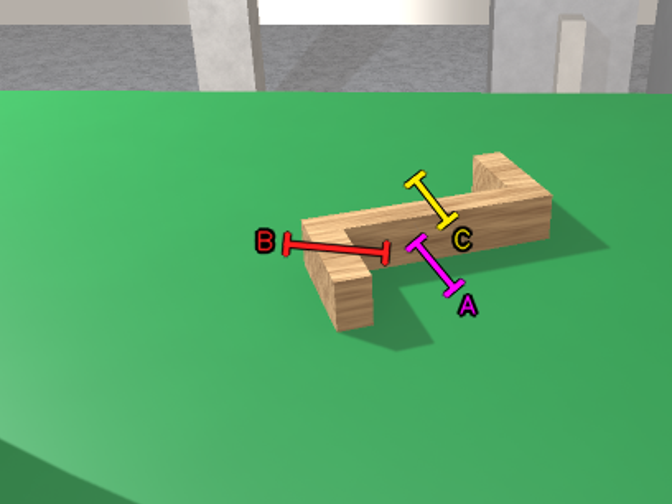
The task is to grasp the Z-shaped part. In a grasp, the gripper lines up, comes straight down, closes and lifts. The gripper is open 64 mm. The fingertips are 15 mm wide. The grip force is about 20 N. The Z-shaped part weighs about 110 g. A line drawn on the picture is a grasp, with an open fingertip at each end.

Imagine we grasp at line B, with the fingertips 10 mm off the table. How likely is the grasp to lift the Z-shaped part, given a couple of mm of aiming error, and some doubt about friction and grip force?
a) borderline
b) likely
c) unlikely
c
